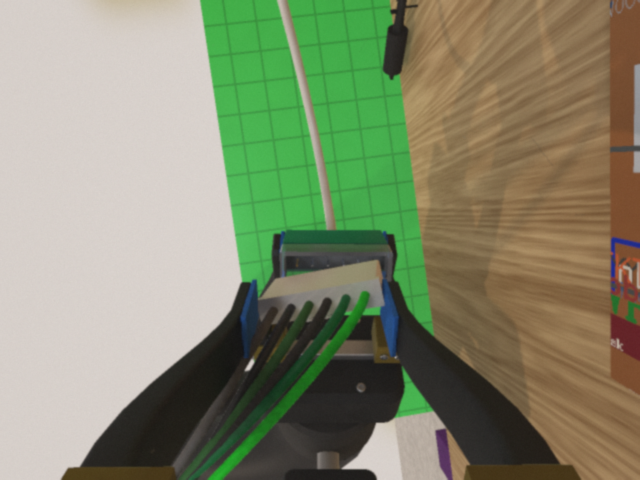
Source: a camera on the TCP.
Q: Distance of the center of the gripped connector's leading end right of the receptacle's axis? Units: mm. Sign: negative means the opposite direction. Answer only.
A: -3.4

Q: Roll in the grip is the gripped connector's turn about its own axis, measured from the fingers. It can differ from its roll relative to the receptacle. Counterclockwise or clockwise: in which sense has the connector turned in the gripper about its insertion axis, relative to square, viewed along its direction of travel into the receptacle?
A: Counterclockwise

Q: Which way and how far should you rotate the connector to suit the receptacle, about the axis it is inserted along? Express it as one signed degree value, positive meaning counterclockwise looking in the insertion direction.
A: -15°

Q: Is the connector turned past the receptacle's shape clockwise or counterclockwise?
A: counterclockwise

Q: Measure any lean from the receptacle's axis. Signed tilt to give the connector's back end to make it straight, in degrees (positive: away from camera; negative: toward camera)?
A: +3°

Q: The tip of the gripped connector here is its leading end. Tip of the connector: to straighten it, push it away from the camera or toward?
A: Toward

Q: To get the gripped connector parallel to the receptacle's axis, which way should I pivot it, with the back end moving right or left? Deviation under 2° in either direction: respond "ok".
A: right

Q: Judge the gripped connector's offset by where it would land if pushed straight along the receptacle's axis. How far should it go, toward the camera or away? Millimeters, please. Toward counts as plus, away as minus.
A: +1.1 mm

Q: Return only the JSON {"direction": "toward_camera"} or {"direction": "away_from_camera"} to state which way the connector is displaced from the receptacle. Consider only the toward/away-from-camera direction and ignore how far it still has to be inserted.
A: {"direction": "away_from_camera"}
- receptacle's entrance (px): [336, 267]
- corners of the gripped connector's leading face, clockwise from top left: [274, 278], [378, 259], [383, 281], [280, 299]
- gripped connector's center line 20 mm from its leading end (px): [318, 302]
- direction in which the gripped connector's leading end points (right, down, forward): [0.16, -0.26, 0.95]
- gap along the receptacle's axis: 9.6 mm
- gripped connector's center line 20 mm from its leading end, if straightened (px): [329, 304]
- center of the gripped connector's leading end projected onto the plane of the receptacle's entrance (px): [327, 270]
